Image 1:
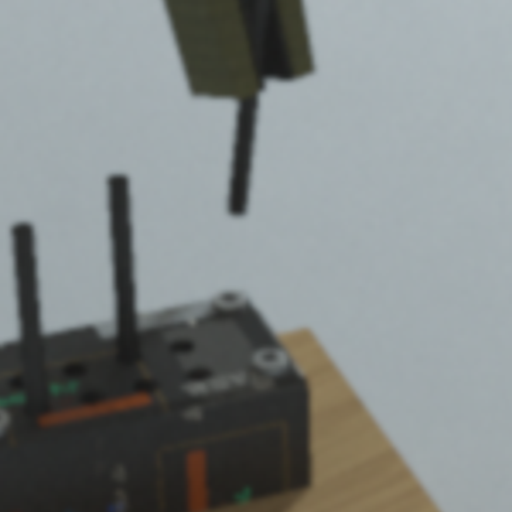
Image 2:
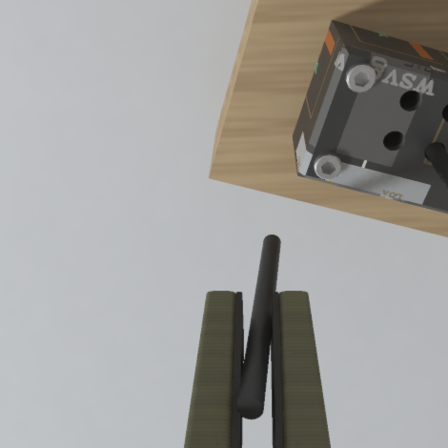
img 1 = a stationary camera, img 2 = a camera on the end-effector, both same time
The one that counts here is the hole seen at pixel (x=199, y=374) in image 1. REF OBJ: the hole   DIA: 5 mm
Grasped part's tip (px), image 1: (236, 211)
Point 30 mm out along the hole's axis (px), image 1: (192, 229)
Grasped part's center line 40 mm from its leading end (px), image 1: (256, 25)
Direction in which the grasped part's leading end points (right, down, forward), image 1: [-0.08, 0.87, 0.49]
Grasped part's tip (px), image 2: (272, 242)
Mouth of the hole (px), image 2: (410, 100)
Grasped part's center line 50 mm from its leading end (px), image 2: (250, 408)
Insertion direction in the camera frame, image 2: [0.00, -0.42, 0.91]
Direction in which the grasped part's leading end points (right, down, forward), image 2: [0.09, -0.34, 0.94]
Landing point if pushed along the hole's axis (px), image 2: (271, 221)
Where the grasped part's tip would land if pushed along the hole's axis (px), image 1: (238, 252)
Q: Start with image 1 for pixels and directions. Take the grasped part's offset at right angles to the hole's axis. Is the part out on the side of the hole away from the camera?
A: Yes
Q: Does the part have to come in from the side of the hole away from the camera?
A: Yes
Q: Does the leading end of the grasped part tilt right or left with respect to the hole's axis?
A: Left
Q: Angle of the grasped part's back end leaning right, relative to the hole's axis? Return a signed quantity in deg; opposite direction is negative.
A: 7
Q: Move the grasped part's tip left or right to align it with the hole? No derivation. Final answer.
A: Left
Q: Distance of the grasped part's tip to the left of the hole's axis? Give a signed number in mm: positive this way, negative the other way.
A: -8
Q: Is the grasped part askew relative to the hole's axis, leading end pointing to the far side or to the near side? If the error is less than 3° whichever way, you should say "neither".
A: neither
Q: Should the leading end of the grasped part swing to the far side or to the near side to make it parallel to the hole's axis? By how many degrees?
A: Near side, 1°
